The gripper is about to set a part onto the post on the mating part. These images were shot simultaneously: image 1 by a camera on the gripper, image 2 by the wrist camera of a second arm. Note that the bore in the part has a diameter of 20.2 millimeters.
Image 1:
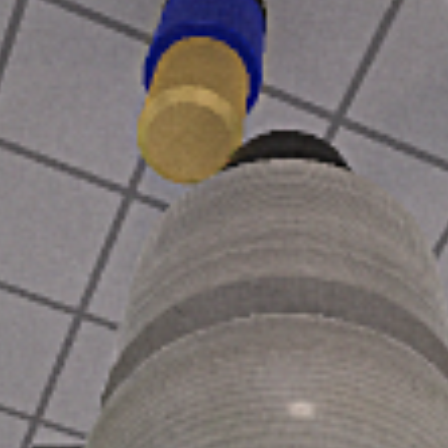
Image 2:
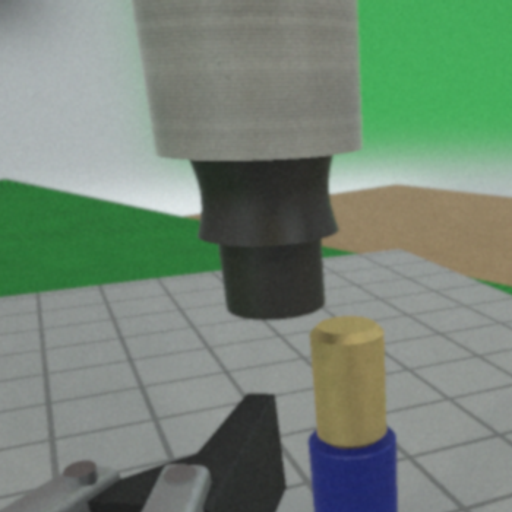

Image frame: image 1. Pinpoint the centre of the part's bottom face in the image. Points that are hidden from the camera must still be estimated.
(286, 191)
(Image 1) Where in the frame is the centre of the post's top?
(188, 141)
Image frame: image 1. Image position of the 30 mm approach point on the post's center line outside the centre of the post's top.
(171, 224)
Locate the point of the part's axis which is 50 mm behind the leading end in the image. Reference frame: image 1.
(286, 370)
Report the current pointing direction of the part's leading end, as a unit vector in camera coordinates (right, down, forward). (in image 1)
[0.00, -0.47, 0.88]
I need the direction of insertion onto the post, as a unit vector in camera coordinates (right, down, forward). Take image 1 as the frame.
[0.00, -0.47, 0.88]
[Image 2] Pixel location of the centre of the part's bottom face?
(276, 305)
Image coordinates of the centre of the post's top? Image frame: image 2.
(346, 324)
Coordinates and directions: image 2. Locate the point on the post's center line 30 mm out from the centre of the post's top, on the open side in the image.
(340, 199)
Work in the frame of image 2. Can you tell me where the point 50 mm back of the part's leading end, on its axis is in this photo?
(253, 63)
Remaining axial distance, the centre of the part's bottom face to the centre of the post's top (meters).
0.0078 m
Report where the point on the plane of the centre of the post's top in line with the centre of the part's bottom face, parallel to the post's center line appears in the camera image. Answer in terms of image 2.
(279, 337)
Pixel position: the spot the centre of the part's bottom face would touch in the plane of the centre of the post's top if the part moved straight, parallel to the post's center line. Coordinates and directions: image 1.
(286, 171)
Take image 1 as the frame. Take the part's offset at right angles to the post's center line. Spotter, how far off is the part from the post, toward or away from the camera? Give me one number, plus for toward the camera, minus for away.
-3.7 mm
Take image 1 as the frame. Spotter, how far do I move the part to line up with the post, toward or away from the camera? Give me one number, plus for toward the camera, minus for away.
+3.7 mm
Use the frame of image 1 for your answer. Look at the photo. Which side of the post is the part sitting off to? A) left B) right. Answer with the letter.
B
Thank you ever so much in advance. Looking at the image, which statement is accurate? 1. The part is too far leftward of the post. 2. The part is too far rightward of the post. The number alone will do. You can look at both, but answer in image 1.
2
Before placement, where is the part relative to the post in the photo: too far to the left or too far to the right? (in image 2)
It's too far to the left.
